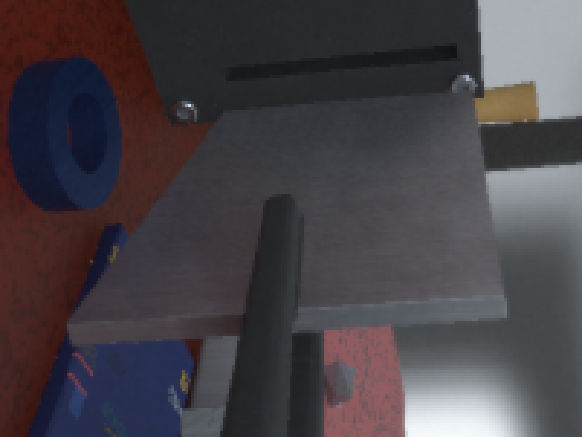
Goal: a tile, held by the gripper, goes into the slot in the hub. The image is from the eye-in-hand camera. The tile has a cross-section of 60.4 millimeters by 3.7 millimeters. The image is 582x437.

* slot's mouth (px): (339,64)
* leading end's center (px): (347,107)
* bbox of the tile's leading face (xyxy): [224, 89, 473, 125]
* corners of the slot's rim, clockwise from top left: (222,68), (455,45), (457,60), (226,82)
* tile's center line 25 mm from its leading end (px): (335,148)
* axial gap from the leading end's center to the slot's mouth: 18.4 mm
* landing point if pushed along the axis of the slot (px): (351,65)
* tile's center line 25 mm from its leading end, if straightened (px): (341,177)

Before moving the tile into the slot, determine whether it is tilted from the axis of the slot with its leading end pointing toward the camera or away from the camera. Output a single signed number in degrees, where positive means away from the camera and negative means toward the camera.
16

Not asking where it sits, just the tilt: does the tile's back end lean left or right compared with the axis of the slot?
left

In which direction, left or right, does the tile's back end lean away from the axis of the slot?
left

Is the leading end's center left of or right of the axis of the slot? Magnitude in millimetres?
right, 3.2 mm
